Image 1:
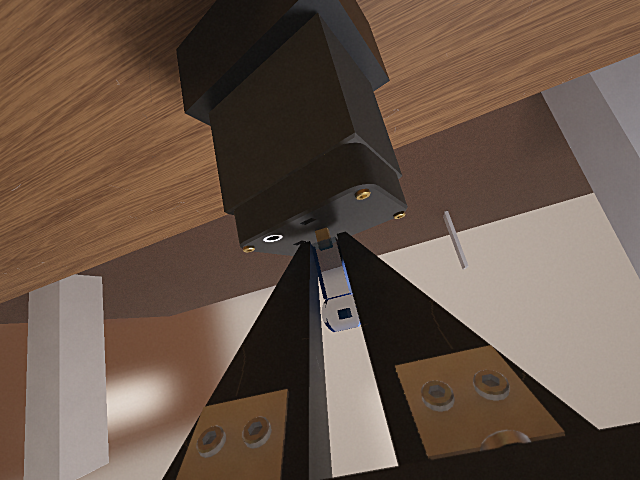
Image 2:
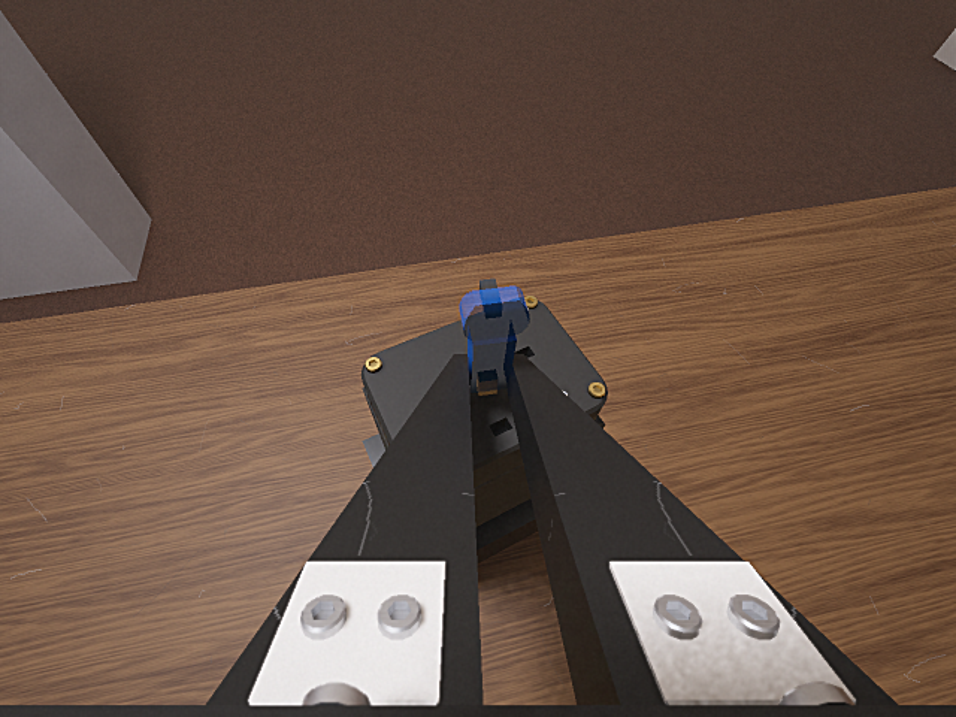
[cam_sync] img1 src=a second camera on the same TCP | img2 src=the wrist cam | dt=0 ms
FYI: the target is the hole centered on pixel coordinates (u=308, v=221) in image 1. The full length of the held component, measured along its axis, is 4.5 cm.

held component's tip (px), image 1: (321, 230)
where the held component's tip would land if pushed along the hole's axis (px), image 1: (321, 227)
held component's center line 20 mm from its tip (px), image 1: (332, 271)
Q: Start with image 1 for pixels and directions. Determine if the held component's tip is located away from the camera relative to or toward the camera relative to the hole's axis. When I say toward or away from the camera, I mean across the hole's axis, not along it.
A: away
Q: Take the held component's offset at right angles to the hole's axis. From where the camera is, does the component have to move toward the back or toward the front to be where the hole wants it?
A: front
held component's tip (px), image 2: (486, 389)
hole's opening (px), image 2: (500, 426)
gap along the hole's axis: 1 mm
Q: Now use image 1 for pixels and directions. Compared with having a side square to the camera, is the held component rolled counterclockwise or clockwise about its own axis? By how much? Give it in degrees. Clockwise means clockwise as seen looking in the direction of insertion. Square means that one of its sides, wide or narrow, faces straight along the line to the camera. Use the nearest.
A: Hard to tell from this view: probably between 4° counterclockwise and 41° counterclockwise. I'd look again from closer, or from another side.
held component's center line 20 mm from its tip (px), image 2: (489, 355)
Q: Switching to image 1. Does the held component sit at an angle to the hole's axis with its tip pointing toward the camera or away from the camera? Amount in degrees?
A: 0°
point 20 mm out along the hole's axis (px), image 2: (506, 395)
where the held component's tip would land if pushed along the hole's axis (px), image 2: (486, 391)
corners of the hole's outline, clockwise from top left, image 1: (299, 223), (311, 217), (316, 219), (305, 225)
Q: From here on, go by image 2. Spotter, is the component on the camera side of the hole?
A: No
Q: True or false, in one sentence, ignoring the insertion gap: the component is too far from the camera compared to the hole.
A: True, it is too far from the camera.
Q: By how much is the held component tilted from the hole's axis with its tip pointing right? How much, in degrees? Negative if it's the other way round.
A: 0
